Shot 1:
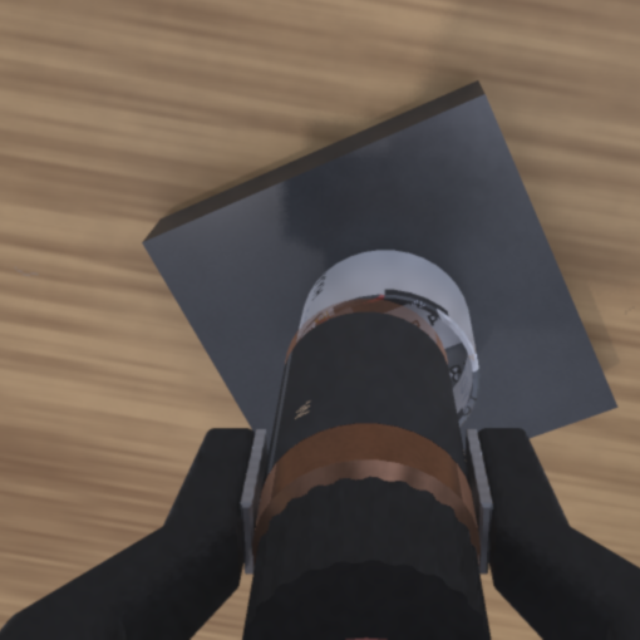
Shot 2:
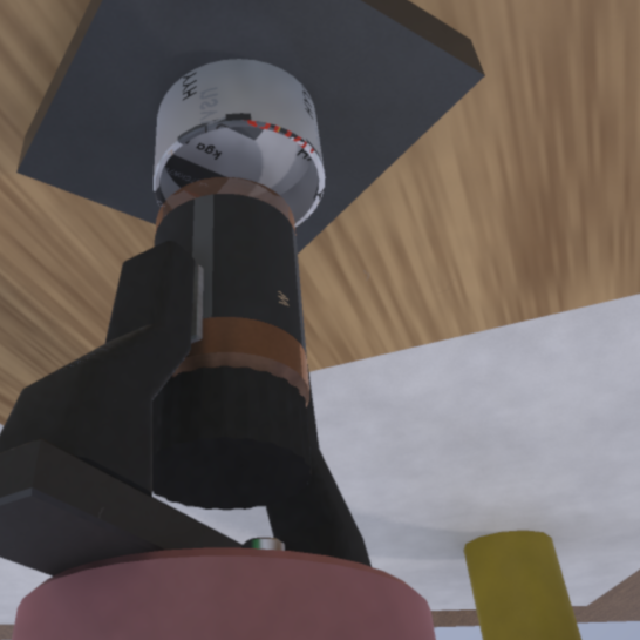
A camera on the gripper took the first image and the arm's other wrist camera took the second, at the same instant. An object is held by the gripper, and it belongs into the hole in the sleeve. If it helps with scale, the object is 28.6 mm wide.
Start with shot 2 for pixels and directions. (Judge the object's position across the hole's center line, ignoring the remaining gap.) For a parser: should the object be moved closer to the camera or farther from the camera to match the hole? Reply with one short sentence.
It should be moved closer to the camera.
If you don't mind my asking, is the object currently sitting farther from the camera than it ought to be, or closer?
farther
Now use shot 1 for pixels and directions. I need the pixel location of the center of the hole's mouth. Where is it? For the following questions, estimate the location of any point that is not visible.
(384, 380)
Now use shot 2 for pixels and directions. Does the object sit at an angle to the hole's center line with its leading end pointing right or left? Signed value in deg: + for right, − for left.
1
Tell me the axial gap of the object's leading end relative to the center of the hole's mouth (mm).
3.6
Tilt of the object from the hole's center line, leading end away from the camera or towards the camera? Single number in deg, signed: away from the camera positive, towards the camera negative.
2
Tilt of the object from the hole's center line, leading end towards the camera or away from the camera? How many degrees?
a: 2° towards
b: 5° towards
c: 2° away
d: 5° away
c
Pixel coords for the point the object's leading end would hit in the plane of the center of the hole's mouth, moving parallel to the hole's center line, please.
(225, 209)
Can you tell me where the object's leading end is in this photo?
(225, 222)
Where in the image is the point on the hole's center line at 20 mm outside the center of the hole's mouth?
(242, 265)
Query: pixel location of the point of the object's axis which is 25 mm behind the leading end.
(225, 319)
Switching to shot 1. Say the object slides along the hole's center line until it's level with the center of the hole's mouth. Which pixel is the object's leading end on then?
(367, 353)
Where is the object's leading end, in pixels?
(366, 364)
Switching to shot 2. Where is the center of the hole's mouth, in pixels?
(239, 189)
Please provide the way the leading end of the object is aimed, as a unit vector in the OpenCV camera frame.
[0.00, -0.77, 0.64]
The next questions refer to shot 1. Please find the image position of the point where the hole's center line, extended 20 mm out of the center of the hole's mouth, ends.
(382, 454)
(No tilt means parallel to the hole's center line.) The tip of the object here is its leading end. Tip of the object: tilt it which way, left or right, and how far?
2° to the right
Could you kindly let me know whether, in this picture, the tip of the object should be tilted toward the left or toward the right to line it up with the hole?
The tip should be tilted toward the right.
